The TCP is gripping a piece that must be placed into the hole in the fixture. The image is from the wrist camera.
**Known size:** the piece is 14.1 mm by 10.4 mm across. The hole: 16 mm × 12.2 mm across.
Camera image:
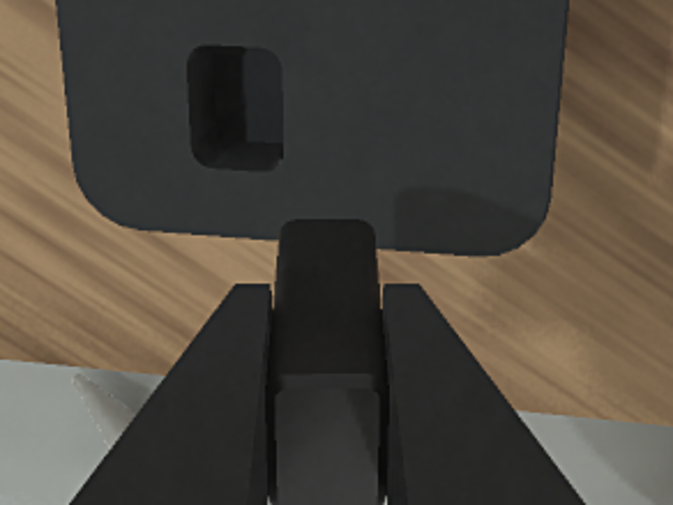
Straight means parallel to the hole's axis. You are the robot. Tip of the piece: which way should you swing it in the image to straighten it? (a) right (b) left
a
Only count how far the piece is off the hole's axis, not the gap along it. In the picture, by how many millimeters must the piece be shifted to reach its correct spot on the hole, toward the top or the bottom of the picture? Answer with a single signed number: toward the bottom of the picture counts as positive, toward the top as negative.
-11.3 mm
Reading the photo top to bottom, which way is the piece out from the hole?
Toward the bottom
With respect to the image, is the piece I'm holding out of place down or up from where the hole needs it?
down
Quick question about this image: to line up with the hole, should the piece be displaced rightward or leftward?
It should be displaced leftward.
